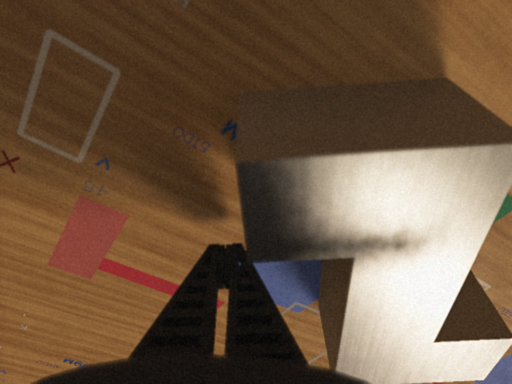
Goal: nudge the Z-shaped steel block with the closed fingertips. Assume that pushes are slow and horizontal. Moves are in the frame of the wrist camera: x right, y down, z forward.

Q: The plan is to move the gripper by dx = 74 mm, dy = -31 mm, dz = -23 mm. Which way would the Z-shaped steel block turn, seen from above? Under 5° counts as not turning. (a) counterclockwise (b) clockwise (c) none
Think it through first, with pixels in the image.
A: The push goes from [226, 248] to [496, 144].
In the image, it goes mostly right.
The center of mass is at [380, 258]. Projected to the push's height, it's at [372, 238].
The push's line passes above the center of mass.
Pushing right, above the center of mass, turns it clockwise.
Answer: b
